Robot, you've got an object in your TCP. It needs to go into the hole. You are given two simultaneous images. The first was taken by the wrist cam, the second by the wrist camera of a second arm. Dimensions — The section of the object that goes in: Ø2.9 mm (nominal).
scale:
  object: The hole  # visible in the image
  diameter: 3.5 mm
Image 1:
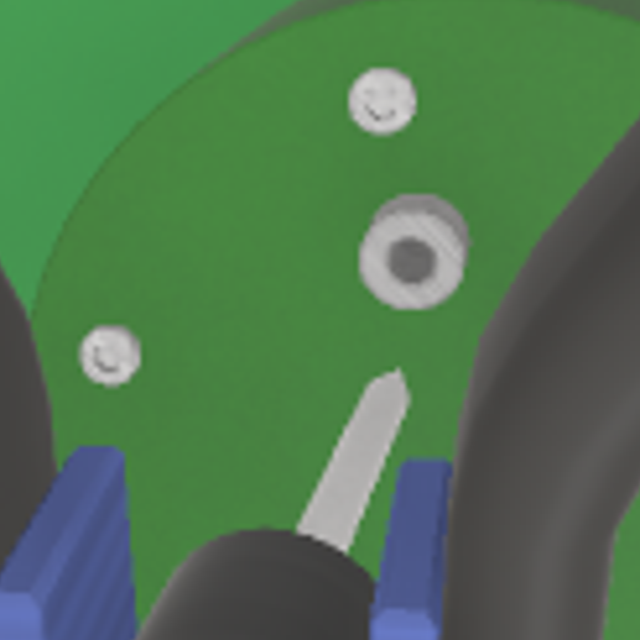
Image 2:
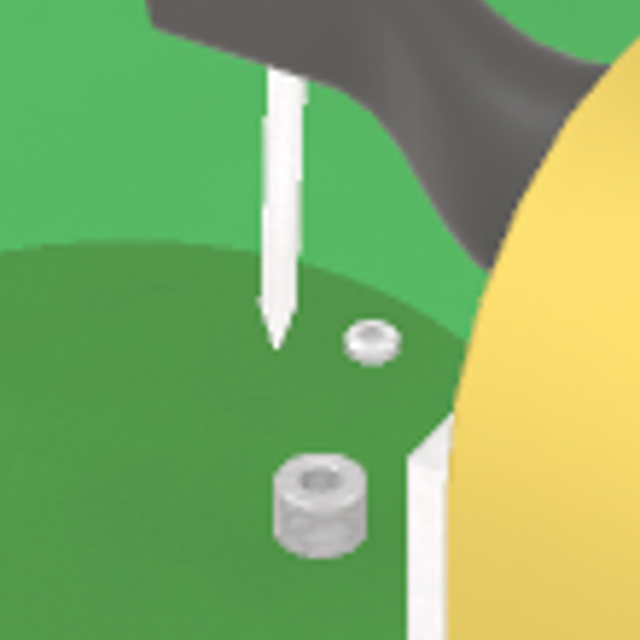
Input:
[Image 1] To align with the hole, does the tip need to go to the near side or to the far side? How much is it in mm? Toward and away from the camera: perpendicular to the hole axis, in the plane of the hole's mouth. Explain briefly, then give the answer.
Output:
Image 1: tip at [398, 373], hole at [410, 263]
Image 2: tip at [276, 348], hole at [320, 477]
Let g be the gap along the axis, d the offset away from image 1's camera, and s the offset to the right in image 1
s ≈ 1.6 mm
In image 1 it looks 7.2 mm out along the axis: 0.32 g + 0.95 d - 0.02 s = 7.2
In image 2 it looks 10.4 mm out along the axis: 0.79 g + 0.45 d - 0.41 s = 10.4
Solving: g = 12.0 mm, d = 3.6 mm
=> 3.6 mm to the near side

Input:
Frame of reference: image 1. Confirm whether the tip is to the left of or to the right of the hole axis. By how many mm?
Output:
1.6 mm right

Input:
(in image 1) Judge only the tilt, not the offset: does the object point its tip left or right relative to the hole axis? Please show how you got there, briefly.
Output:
Tip at [398, 373]
30 mm back along its center line: [296, 598]
If it were straight, that would be at [330, 603]
The difference has a component of 34.5 px left
At about 20.29 px/mm, that's 34.5 / 20.29 = 1.7 mm
Its rear end leans asin(1.7 / 30) = 3° that way, so its tip points right
=> Right
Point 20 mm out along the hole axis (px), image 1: [375, 362]
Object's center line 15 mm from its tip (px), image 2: [282, 189]
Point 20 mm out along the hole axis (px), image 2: [321, 278]
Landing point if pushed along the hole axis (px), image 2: [277, 465]
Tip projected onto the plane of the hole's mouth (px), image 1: [416, 313]

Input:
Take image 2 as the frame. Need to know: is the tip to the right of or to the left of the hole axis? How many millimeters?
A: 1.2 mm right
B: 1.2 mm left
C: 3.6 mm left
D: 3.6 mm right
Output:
C

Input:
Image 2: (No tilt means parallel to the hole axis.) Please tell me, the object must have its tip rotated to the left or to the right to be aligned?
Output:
To the right.

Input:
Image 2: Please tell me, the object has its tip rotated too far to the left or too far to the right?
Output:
Too far to the left.
